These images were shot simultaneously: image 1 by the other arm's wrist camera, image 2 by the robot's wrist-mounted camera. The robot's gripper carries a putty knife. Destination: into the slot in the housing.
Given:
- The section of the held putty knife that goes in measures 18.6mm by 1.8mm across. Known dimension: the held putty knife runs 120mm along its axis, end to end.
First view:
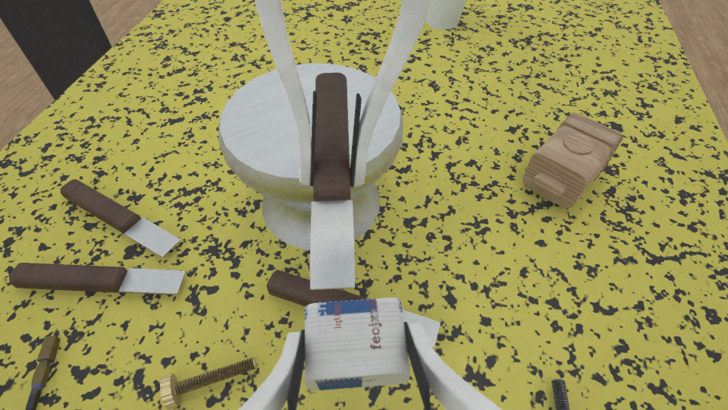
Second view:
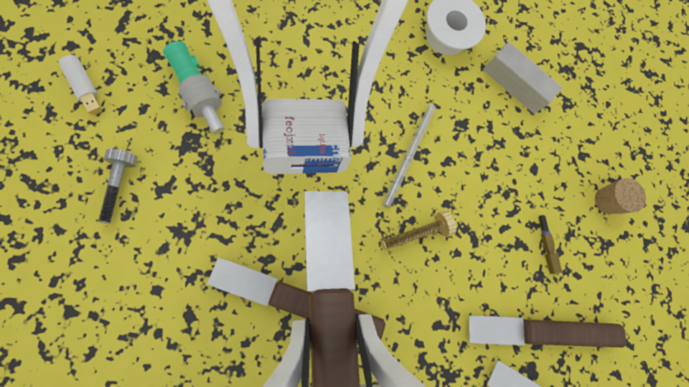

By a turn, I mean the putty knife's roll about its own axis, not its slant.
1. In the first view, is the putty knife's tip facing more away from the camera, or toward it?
toward

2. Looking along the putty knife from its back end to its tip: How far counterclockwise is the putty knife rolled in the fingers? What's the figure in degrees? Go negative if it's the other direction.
-9

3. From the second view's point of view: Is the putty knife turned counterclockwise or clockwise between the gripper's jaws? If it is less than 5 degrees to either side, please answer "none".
clockwise

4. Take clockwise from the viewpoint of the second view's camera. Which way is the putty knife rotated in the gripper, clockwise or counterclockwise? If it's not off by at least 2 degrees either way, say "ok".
clockwise
